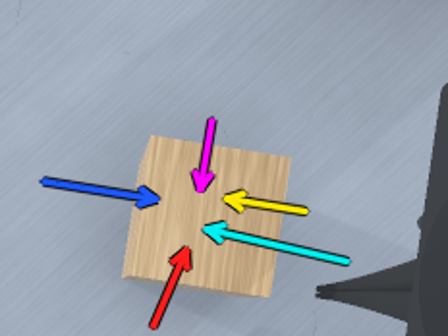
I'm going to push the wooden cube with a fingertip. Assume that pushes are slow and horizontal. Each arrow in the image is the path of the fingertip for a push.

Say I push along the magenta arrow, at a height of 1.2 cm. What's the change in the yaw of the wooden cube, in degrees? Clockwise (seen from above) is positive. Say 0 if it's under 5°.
0
